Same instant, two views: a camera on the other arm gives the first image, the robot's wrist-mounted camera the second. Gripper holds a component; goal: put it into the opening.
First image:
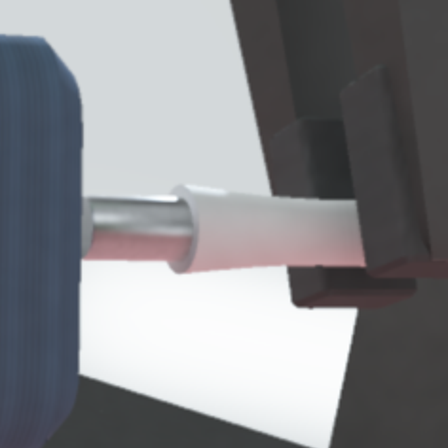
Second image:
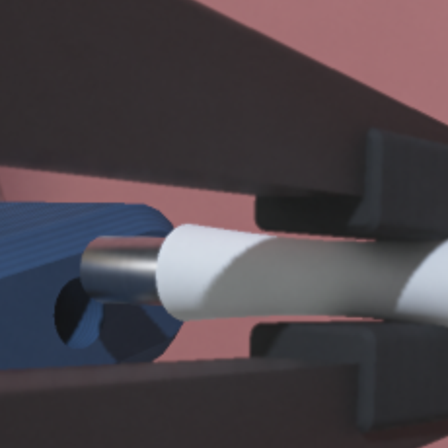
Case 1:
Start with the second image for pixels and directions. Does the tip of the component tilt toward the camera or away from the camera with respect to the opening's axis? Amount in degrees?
0.0 degrees
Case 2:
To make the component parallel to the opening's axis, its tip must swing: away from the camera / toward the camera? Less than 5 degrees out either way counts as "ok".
ok
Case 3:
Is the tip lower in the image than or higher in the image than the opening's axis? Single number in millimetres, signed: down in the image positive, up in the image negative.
-4
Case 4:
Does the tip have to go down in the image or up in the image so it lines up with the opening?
down
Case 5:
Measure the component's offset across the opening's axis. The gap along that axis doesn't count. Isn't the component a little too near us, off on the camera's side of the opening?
Yes
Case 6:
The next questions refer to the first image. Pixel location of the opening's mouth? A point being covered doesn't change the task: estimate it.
[58, 231]
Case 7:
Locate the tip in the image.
[81, 227]
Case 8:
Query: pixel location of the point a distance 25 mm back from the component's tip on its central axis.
[344, 232]
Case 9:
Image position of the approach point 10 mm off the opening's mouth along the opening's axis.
[171, 233]
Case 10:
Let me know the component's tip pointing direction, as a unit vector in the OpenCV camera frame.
[-0.97, -0.02, -0.23]
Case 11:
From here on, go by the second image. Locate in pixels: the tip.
[102, 269]
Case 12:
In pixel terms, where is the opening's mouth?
[80, 312]
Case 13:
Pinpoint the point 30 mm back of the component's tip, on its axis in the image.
[413, 281]
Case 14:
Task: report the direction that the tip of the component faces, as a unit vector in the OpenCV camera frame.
[-0.90, -0.03, 0.43]
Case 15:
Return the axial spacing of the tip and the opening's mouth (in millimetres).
4 mm
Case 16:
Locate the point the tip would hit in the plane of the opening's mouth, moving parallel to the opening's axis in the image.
[70, 267]
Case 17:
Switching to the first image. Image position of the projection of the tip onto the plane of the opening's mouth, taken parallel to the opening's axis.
[42, 226]
